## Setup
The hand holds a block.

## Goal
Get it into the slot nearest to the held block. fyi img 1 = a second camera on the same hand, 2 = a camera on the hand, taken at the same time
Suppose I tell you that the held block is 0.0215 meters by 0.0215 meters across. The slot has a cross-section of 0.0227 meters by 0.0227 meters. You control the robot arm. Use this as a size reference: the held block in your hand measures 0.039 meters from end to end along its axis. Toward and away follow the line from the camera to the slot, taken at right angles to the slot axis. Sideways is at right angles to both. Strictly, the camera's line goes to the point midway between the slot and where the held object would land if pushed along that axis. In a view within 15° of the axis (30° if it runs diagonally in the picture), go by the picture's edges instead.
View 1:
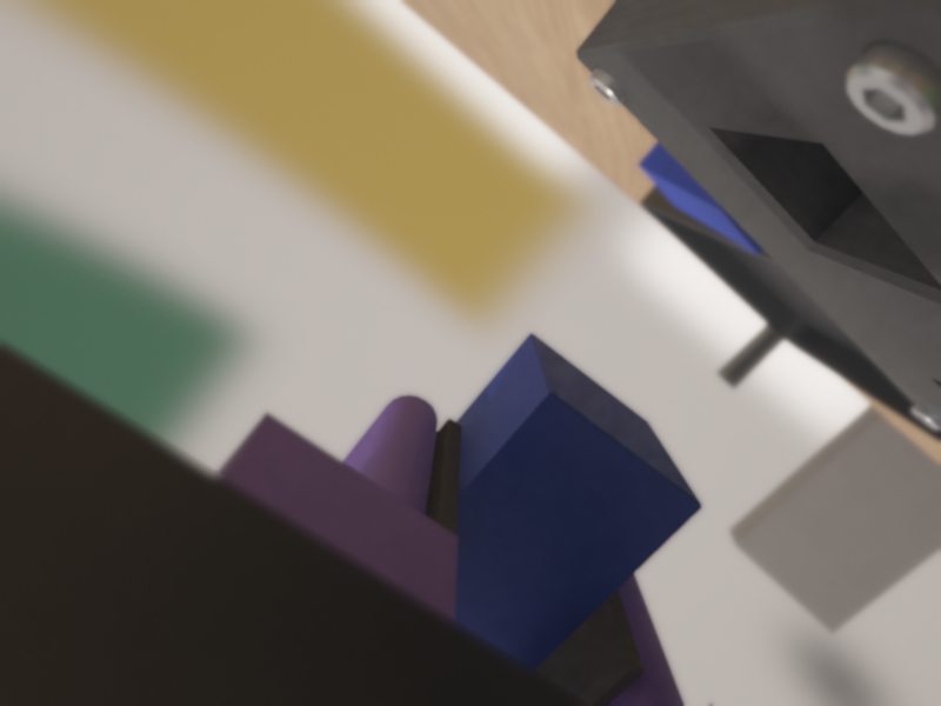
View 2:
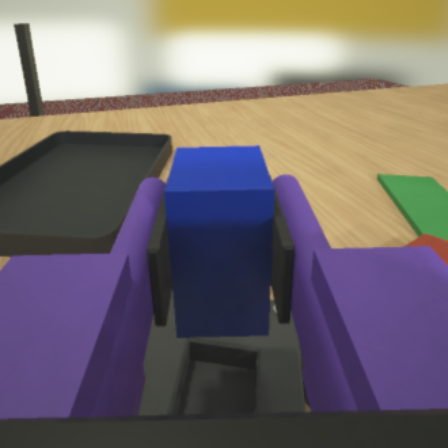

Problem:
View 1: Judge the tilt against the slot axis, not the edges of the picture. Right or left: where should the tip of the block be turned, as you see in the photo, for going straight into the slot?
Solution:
right
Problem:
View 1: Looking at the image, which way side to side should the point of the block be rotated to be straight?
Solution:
Right
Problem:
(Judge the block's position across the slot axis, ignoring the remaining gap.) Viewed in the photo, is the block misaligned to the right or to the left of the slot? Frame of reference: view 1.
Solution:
Left
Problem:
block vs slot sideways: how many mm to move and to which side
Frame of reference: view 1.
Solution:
0.8 mm, right
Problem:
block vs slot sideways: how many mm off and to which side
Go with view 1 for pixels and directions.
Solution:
0.8 mm, left
